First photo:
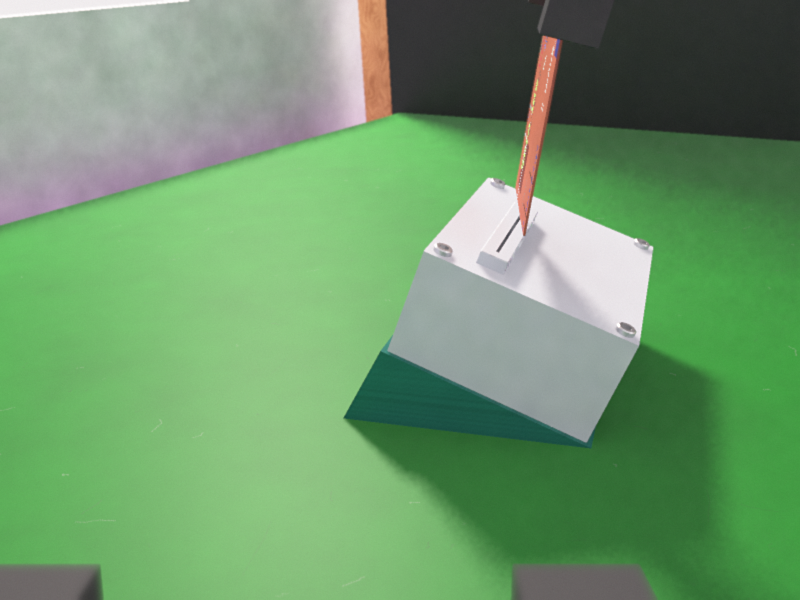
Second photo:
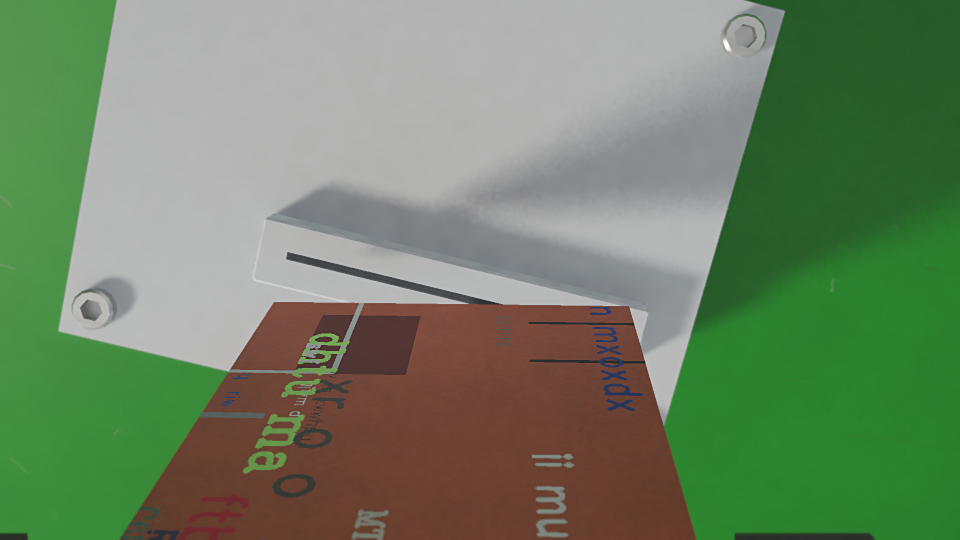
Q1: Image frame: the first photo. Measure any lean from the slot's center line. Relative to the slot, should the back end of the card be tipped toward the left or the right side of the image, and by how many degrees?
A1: Toward the right side, 12 degrees
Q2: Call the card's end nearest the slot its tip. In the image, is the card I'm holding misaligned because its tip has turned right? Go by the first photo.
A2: Yes
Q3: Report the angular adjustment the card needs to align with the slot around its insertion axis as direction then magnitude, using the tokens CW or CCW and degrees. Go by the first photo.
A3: CW 14
